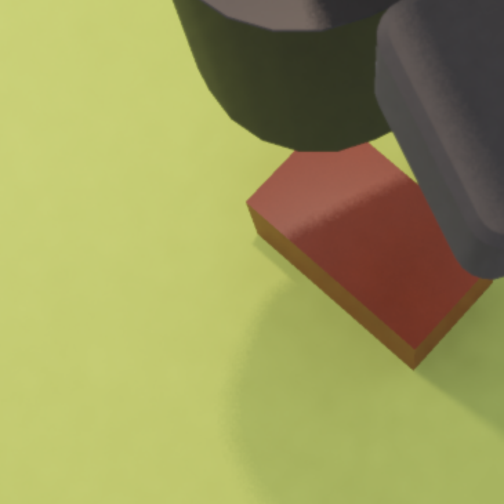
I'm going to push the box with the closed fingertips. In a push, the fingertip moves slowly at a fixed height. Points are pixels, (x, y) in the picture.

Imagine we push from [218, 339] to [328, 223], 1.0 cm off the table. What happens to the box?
It slides, and turns clockwise by about 35° (seen from above).
